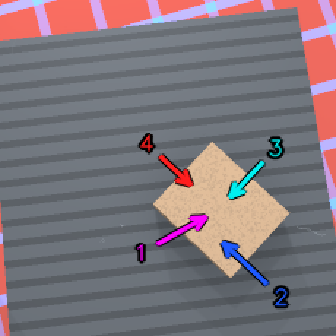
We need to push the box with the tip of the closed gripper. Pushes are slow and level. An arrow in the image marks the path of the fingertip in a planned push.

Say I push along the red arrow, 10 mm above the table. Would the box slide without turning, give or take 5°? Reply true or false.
true
